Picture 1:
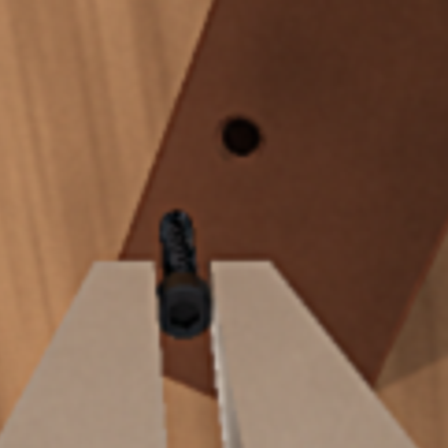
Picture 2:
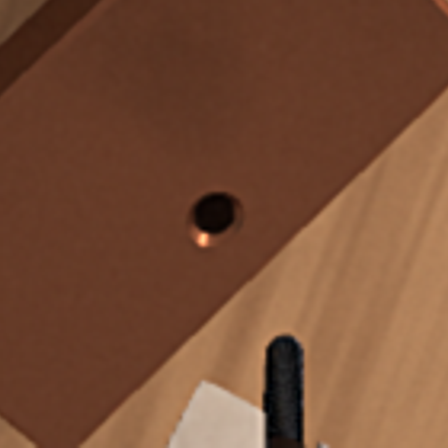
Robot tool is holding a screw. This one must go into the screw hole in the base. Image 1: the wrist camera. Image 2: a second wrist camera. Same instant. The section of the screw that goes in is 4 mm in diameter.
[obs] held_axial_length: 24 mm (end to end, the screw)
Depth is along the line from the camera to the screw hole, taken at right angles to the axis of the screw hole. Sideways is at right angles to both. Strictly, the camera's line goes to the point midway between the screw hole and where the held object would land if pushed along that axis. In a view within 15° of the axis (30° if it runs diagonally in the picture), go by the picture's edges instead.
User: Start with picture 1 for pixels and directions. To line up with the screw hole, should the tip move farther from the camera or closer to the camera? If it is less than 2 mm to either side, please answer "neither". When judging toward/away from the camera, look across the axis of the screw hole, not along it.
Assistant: Closer

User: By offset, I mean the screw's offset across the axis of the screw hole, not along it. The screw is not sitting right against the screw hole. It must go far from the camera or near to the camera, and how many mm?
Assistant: Near to the camera, by 2.5 mm.

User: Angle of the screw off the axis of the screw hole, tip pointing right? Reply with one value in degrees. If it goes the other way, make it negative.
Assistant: -13.2

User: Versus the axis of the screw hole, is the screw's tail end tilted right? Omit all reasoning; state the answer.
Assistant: Yes
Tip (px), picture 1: (175, 224)
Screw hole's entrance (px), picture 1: (239, 139)
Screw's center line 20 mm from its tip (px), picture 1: (182, 297)
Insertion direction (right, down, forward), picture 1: [0.25, -0.40, 0.88]
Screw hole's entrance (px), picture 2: (215, 218)
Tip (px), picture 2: (284, 352)
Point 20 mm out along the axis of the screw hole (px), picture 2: (244, 316)
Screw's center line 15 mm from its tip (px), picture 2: (281, 437)
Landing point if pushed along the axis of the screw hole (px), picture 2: (239, 214)
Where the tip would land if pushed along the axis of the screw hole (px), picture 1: (221, 149)

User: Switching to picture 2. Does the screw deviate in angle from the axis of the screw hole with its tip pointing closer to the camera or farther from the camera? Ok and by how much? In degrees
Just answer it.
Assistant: Farther, 10.8°

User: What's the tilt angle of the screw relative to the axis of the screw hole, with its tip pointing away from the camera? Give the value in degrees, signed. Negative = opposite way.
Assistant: 10.8
